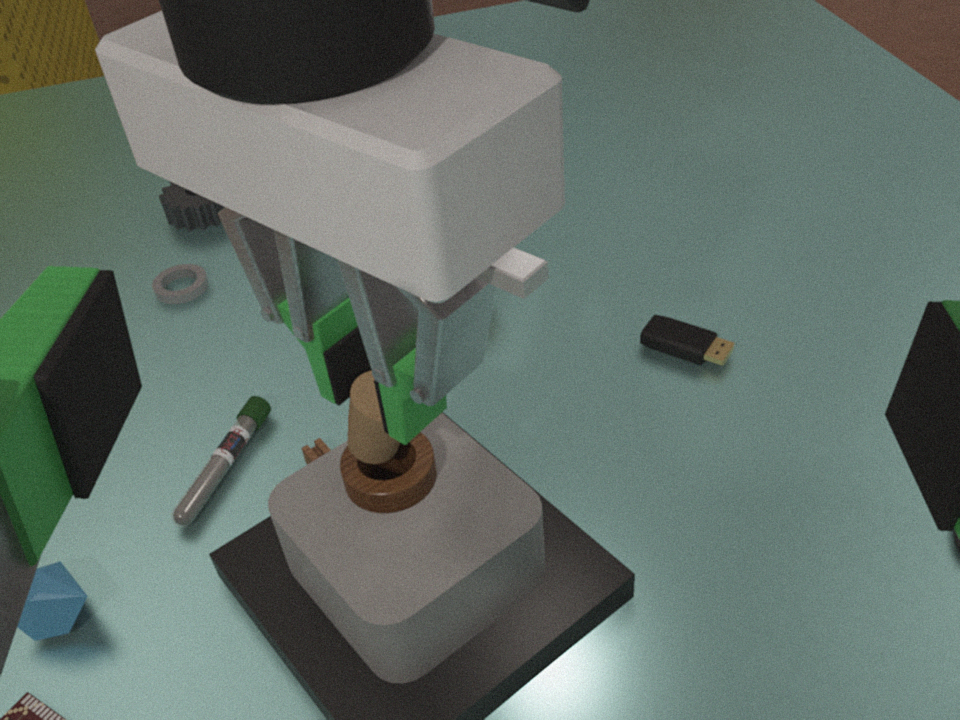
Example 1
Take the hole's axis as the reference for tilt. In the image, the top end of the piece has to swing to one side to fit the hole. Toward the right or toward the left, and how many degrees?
Toward the left, 14°
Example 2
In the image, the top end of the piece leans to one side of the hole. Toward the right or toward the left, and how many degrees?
Toward the right, 14°
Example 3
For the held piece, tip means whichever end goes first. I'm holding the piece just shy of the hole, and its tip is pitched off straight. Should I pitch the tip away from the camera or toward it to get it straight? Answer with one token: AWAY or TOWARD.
TOWARD
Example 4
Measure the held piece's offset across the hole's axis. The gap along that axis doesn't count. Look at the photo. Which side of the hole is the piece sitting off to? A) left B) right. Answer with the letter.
A
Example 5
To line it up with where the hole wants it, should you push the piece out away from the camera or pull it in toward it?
Pull in
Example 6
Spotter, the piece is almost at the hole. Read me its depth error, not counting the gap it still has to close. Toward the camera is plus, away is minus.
-4.1 mm
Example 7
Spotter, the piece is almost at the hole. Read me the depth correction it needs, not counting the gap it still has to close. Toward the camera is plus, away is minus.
+4.1 mm
